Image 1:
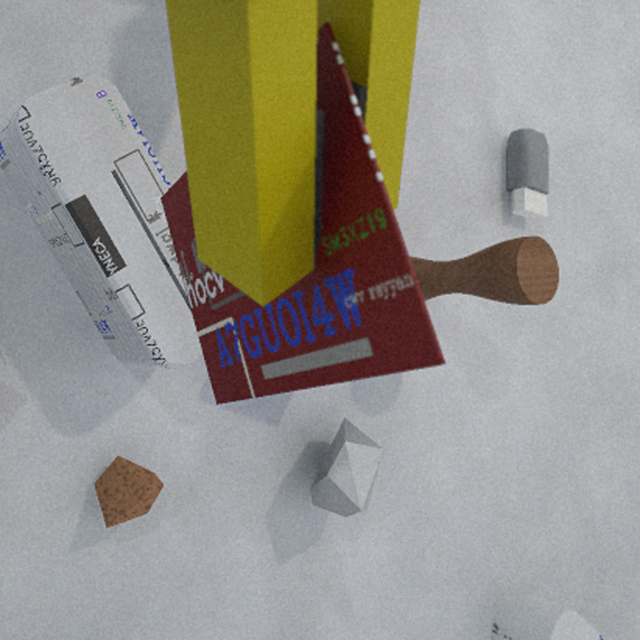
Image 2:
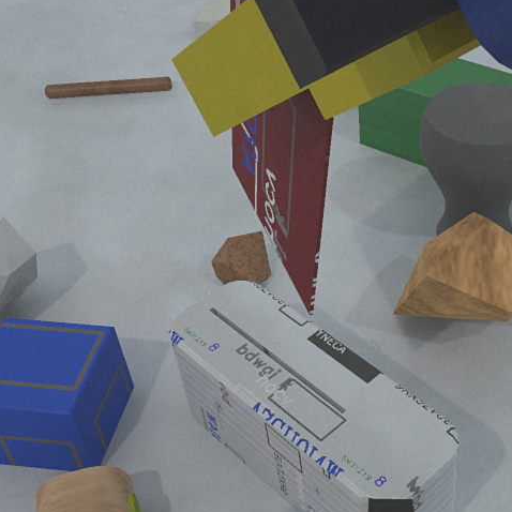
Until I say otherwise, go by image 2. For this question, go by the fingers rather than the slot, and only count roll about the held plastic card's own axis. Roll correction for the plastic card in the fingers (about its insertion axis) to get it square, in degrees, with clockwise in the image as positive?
-18.6°
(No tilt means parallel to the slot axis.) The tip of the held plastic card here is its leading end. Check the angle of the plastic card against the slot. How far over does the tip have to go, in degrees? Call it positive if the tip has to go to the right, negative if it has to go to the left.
+6.6°
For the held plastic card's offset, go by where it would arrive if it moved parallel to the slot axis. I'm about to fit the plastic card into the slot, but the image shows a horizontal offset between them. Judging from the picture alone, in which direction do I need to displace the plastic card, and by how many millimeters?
Left, 4 mm.
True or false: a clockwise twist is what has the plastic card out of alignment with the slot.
True
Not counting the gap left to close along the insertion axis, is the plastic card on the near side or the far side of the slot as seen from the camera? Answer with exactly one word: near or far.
far
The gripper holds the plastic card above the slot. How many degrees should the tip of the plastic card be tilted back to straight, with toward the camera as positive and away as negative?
+8.8°
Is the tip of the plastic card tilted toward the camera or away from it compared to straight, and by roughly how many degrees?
Away from the camera, 8.8°
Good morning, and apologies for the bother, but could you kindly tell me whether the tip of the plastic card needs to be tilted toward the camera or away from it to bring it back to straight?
Toward
